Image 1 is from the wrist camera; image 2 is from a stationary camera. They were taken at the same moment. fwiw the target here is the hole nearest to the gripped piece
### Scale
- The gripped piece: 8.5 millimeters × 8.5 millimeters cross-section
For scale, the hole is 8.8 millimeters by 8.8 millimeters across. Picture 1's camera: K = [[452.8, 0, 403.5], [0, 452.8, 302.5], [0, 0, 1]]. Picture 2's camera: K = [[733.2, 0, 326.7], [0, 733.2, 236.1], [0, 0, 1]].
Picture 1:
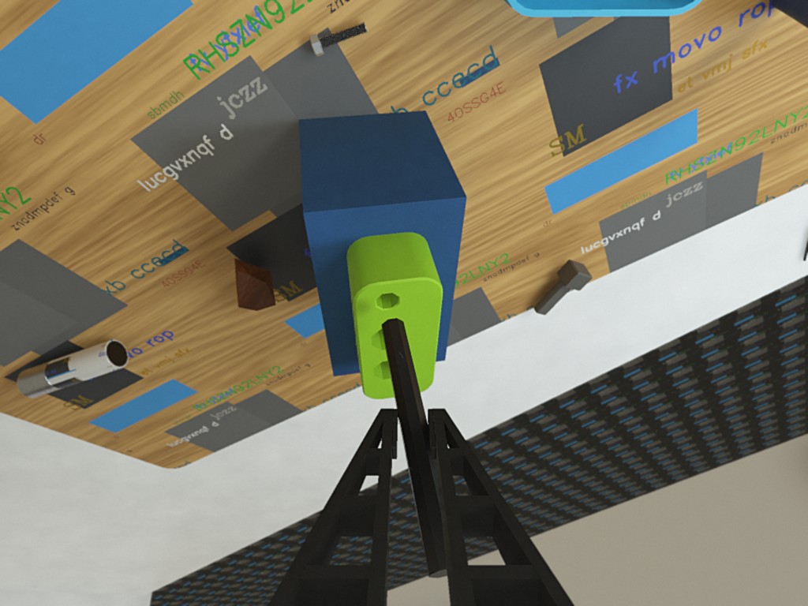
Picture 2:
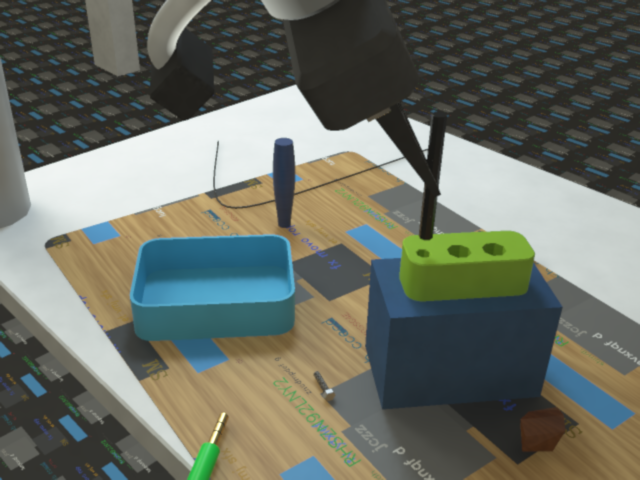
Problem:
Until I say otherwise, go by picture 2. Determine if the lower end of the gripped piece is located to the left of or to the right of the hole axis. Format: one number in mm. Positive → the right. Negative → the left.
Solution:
0.1
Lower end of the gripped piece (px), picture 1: (392, 325)
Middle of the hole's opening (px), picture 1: (387, 301)
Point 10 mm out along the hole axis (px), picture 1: (391, 320)
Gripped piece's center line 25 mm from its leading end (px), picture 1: (404, 379)
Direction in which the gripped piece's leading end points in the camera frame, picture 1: [-0.18, -0.72, 0.67]
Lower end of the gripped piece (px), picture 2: (425, 237)
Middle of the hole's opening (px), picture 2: (423, 253)
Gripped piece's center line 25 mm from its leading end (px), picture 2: (429, 203)
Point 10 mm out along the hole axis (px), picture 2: (425, 240)
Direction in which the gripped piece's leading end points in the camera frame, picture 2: [-0.02, 0.84, 0.54]
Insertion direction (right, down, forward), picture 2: [-0.03, 0.84, 0.54]
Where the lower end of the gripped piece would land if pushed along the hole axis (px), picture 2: (423, 253)
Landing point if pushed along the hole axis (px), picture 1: (387, 302)
